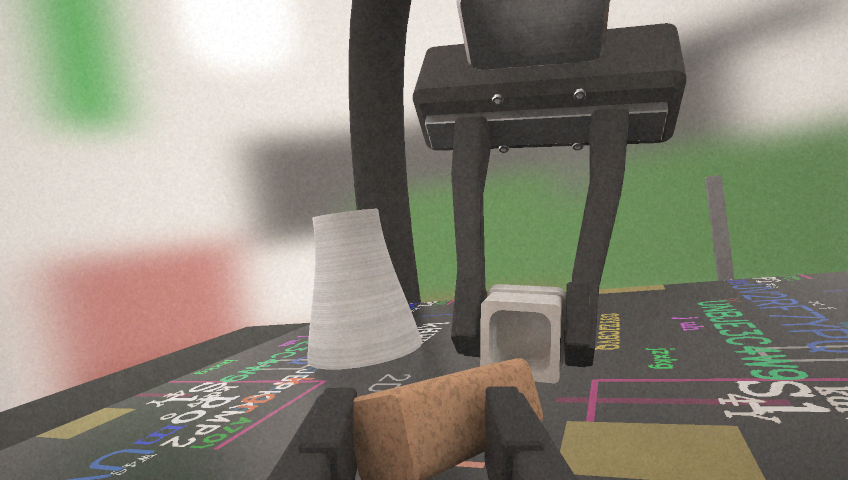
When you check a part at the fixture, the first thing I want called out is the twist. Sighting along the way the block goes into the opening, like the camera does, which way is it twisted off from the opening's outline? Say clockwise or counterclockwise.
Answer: counterclockwise
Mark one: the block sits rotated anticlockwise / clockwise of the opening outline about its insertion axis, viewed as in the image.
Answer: anticlockwise
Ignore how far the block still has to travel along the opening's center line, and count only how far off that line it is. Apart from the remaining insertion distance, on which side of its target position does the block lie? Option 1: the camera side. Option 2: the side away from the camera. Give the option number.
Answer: 2
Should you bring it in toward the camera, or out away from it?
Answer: In toward the camera
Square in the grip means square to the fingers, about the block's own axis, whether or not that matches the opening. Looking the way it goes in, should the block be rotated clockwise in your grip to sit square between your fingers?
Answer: Yes
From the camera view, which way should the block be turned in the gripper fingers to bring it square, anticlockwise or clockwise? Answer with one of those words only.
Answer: clockwise
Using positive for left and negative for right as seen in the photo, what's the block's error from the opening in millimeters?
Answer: -2.5 mm
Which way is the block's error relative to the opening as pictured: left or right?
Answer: Right
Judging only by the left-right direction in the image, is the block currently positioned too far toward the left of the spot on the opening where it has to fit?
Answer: No
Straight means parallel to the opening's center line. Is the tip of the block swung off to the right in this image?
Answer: Yes.
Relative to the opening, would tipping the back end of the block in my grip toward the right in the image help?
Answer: Yes
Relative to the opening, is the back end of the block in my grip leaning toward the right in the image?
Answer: No
